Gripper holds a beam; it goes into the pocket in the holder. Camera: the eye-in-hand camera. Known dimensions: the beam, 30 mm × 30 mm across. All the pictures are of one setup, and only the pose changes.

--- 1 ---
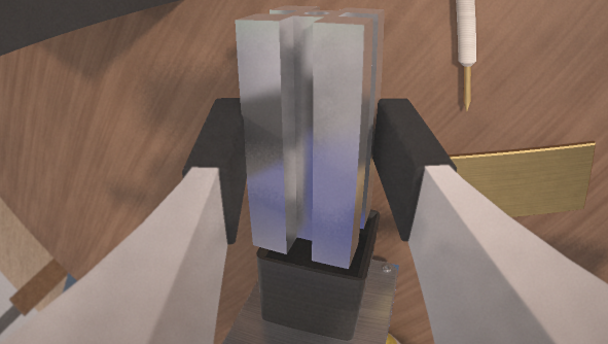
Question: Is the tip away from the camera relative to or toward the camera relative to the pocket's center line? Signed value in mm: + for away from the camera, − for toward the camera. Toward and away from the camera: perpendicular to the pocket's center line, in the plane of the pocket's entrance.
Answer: -9.9
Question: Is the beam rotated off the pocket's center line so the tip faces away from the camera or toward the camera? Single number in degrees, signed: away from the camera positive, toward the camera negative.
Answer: -2
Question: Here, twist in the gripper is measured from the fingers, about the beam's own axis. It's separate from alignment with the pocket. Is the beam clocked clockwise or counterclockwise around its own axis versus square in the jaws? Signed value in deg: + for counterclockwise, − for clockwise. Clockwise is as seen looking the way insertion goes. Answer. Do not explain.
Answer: -22
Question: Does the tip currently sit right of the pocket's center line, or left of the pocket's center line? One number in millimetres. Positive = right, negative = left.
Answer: -2.6

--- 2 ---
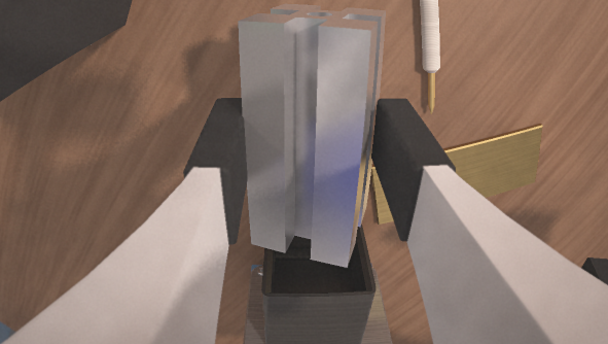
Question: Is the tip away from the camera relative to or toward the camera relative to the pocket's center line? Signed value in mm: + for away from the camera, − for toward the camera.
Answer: -3.1
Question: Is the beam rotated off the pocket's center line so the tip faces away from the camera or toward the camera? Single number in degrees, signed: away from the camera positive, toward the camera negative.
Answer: -1
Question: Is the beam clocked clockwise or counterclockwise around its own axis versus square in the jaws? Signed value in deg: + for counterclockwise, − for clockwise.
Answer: -20
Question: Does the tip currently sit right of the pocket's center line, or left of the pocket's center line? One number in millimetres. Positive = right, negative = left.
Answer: -2.1

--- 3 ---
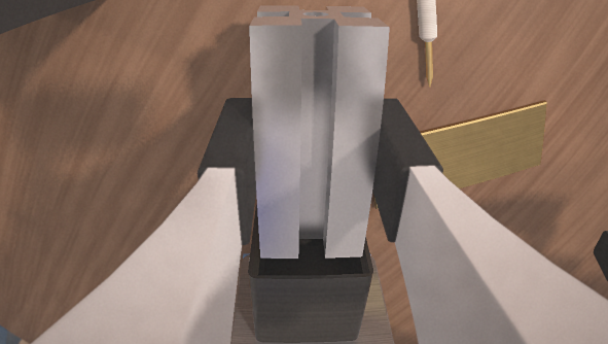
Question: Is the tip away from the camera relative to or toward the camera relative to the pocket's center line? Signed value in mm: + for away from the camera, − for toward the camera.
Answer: 0.0
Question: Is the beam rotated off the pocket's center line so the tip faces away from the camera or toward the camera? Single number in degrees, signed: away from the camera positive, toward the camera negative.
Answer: 0
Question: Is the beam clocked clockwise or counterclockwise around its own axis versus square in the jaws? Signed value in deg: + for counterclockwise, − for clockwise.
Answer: 0
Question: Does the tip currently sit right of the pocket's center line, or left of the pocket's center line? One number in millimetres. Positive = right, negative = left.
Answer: 0.0

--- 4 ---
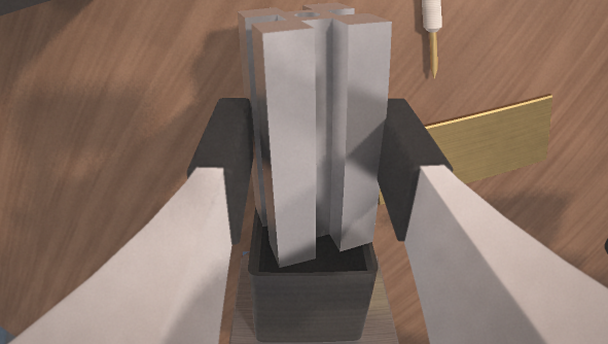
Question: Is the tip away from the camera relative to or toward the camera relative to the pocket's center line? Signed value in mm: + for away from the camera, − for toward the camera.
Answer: 3.0
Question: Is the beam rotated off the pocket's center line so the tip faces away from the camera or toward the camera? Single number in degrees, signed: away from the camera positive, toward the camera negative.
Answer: 1
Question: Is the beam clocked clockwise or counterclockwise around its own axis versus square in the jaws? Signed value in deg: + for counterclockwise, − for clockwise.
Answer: 17
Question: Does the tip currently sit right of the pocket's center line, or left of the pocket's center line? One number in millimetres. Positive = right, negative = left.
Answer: -0.3

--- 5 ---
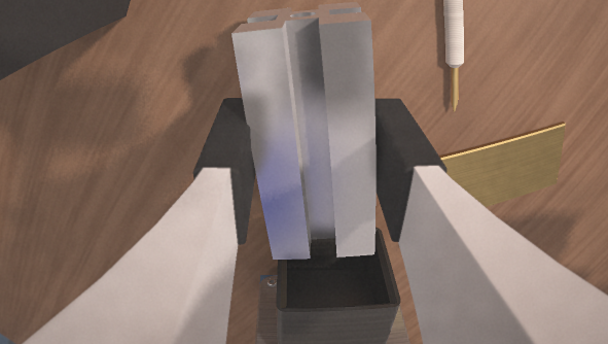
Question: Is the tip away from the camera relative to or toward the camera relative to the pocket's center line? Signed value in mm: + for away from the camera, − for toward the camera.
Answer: 6.3
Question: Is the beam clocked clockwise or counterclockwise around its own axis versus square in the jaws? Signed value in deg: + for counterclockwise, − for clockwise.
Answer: -4
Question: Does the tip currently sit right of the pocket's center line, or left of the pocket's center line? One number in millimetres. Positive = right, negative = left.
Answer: -4.9

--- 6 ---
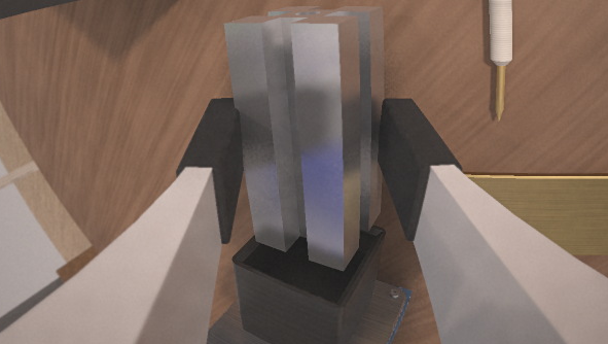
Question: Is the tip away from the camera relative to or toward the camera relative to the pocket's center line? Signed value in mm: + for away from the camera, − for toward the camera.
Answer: 5.4
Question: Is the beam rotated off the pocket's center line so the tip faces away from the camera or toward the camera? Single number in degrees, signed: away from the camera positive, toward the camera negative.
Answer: -2
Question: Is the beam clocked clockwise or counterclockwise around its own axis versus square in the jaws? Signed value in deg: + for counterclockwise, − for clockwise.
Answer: -31
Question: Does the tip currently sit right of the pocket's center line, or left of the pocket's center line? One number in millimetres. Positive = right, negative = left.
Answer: 2.2

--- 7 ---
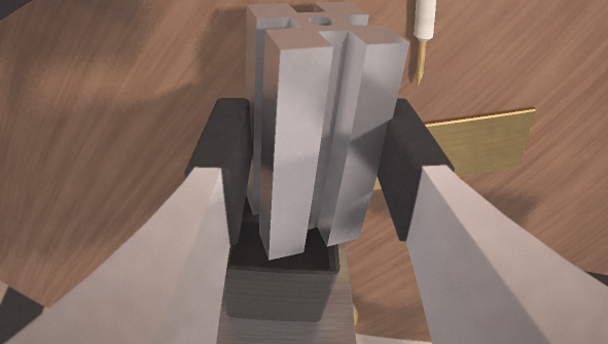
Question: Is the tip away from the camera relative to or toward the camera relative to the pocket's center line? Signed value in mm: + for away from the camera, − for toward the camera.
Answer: 1.8
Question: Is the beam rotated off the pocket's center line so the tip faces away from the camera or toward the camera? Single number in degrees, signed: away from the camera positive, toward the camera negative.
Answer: -1
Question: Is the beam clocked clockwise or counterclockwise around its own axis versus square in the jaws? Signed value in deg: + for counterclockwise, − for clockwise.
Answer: 18
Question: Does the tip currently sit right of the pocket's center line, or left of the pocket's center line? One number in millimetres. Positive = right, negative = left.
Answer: 5.5

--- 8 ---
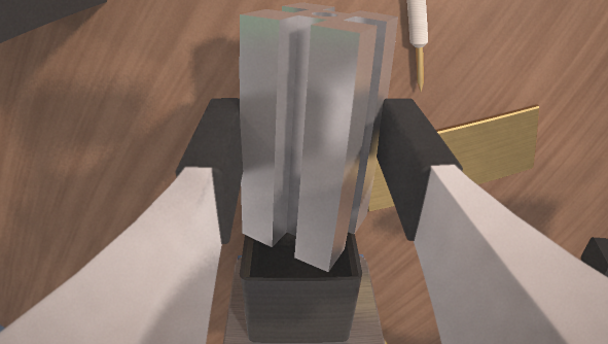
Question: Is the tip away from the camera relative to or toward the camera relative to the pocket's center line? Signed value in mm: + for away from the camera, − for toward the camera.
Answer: -1.1
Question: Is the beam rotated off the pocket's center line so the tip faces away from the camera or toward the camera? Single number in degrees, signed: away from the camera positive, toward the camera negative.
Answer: 0
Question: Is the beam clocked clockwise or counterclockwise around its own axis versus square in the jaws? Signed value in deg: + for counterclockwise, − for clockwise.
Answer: -31
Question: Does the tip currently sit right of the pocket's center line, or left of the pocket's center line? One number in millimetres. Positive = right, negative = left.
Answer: 2.3
